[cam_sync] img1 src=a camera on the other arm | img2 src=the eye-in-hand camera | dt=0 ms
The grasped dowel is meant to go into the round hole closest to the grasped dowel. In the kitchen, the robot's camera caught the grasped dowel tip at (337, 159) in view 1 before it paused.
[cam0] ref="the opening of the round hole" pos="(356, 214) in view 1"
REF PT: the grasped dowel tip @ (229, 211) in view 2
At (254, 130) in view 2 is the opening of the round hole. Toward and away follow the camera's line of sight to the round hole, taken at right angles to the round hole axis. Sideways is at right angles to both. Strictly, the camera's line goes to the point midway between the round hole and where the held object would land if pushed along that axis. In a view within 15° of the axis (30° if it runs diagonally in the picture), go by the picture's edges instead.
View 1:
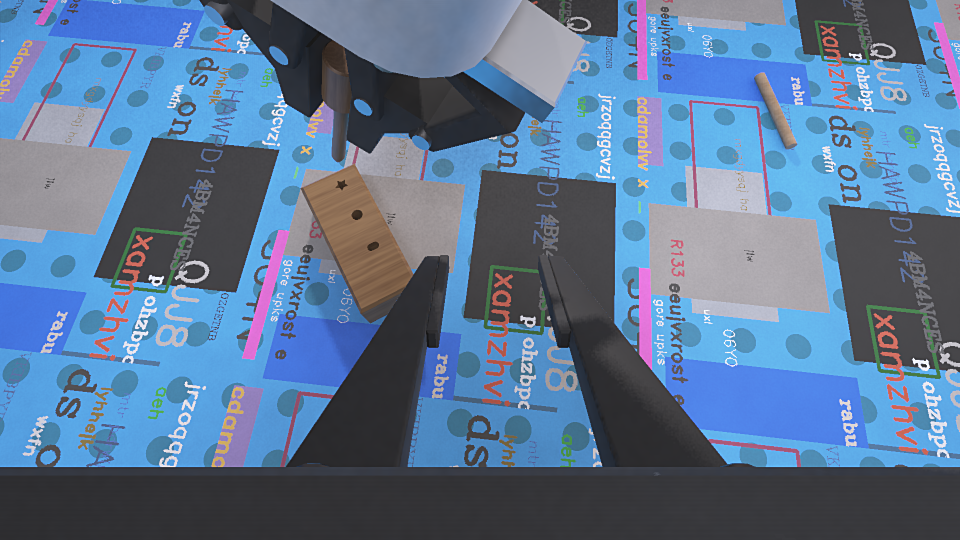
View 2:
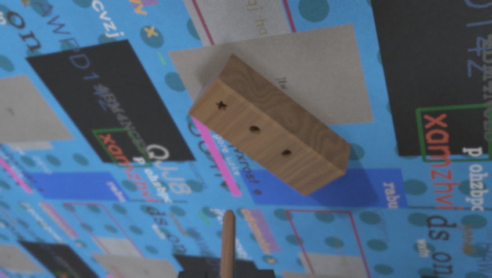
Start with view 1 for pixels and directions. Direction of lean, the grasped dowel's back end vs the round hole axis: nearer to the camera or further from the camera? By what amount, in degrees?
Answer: 11.6° nearer
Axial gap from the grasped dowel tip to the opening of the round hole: 4.12 cm
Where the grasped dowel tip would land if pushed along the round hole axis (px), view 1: (366, 214)
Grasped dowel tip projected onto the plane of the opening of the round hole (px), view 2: (263, 128)
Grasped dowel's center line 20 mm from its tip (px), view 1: (340, 124)
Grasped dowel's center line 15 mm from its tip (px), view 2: (228, 249)
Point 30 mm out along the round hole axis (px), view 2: (230, 187)
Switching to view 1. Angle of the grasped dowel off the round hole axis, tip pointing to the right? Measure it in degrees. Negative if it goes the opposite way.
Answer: -15.1
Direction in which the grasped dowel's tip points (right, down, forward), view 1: [-0.33, 0.28, 0.90]
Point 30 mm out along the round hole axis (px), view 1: (335, 177)
